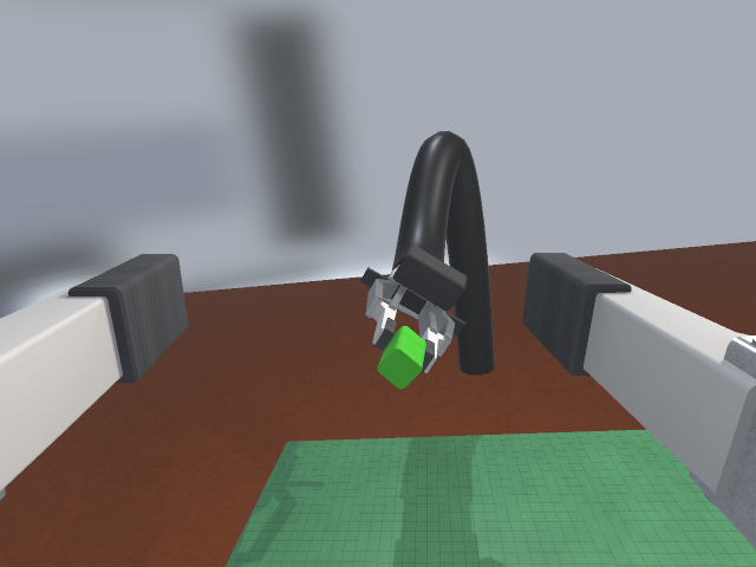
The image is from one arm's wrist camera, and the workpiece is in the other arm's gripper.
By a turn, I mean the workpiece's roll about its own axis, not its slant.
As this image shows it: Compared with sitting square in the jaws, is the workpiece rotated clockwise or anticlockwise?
clockwise
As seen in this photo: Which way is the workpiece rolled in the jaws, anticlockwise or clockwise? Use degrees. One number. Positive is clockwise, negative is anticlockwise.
+10.1
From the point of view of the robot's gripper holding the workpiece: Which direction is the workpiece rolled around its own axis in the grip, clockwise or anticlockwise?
anticlockwise
